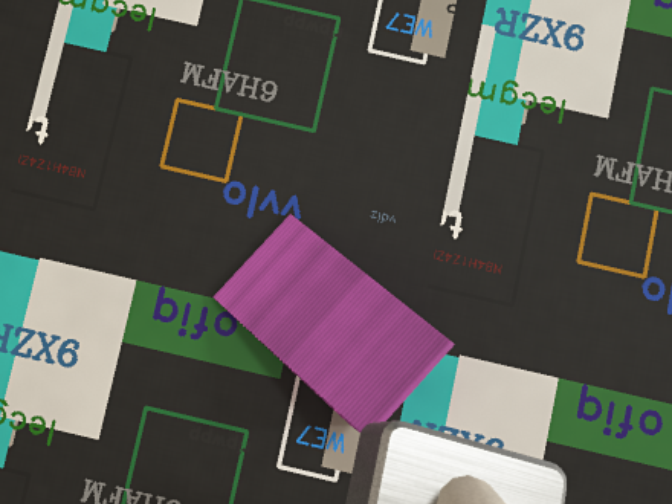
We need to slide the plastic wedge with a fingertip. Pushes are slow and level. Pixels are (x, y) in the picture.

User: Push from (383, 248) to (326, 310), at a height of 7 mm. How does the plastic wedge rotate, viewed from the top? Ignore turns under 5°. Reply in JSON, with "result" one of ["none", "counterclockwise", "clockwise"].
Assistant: {"result": "counterclockwise"}
